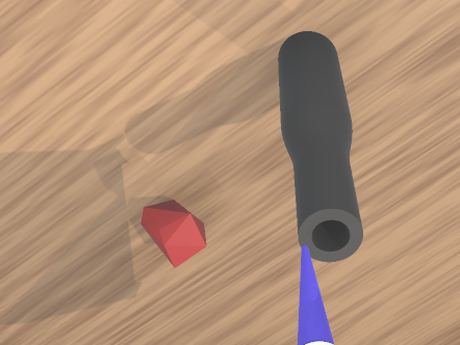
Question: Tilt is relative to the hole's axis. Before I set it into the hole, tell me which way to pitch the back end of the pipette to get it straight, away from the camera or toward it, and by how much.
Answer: Toward the camera by 4.8°
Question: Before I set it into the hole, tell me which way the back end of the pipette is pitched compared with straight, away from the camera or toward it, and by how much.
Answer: Away from the camera by 4.8°
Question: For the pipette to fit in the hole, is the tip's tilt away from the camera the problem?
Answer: No
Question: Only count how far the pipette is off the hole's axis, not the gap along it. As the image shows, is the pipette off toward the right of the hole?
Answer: No
